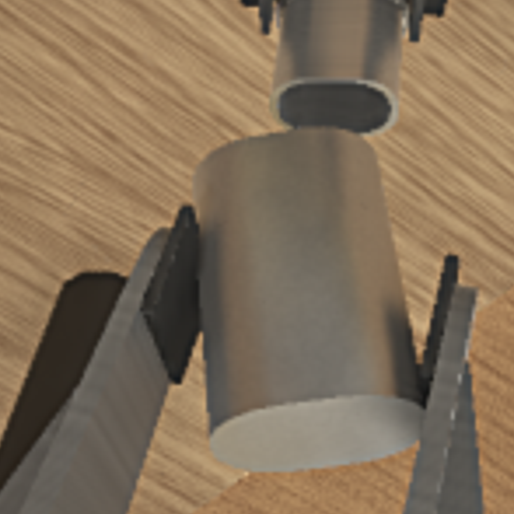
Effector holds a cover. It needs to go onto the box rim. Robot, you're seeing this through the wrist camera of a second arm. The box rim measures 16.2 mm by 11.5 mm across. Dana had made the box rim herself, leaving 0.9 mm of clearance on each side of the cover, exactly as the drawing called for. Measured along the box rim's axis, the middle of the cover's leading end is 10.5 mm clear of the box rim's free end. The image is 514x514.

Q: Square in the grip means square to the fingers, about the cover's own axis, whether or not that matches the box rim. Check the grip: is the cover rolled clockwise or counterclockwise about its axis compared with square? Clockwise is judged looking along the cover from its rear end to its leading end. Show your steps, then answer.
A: Across its leading end, its midline runs from [193, 191] to [378, 161]
Square in the fingers, that would run from [192, 188] to [378, 163]
So it's rolled about 3° counterclockwise
So: counterclockwise

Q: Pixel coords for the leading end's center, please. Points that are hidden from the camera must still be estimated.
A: [285, 176]

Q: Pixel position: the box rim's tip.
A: [333, 108]

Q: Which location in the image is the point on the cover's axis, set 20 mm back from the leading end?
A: [304, 321]

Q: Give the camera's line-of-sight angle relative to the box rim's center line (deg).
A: 51

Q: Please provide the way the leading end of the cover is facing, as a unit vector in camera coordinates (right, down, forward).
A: [-0.07, -0.82, 0.57]

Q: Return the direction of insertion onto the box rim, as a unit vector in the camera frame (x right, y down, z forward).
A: [0.13, -0.83, 0.54]

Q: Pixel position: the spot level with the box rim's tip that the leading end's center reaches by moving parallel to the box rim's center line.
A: [292, 108]
